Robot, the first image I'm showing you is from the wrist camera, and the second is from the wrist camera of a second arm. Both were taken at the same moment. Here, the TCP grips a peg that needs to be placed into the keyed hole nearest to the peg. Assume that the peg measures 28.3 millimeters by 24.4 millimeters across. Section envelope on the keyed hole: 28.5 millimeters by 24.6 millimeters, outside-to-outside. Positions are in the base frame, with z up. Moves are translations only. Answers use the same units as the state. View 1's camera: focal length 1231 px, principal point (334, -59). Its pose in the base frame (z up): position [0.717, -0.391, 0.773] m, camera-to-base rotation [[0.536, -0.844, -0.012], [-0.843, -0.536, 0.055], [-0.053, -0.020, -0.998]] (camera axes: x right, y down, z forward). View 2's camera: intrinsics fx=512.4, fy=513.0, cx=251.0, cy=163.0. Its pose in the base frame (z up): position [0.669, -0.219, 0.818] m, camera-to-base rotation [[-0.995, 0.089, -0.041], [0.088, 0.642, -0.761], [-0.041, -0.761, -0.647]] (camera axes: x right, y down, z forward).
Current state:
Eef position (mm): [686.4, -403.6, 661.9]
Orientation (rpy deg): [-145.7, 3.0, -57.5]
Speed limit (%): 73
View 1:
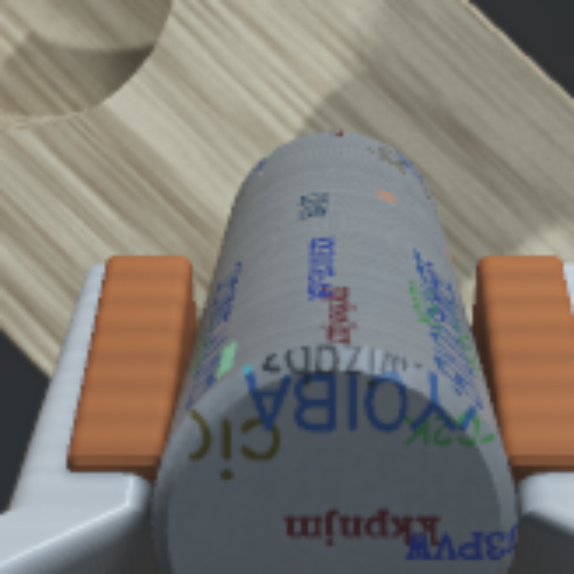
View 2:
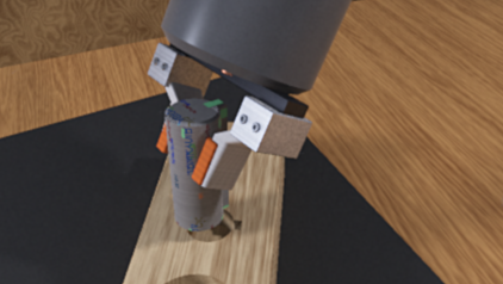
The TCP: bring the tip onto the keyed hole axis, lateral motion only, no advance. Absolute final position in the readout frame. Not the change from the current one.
[681.5, -404.7, 661.9]
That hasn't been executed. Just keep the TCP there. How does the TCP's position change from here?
[0.0, 0.0, 0.0]
